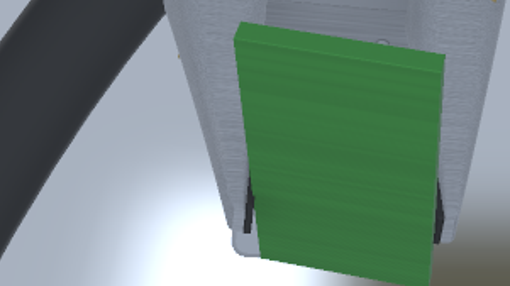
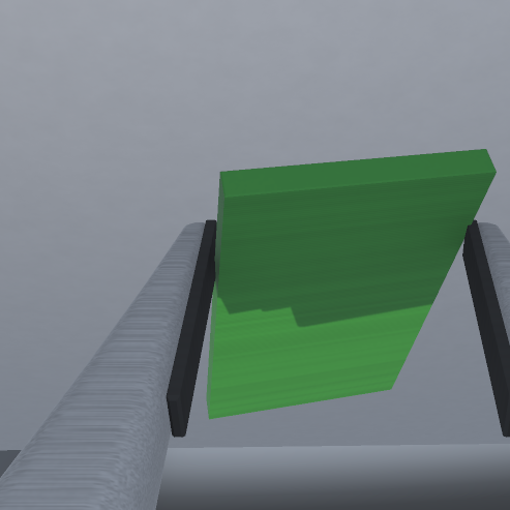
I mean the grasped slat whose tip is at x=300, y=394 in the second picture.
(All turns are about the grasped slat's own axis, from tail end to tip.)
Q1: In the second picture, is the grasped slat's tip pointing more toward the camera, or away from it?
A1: away
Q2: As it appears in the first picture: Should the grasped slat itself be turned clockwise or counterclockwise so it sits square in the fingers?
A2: counterclockwise
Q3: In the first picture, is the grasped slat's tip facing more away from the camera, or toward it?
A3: toward
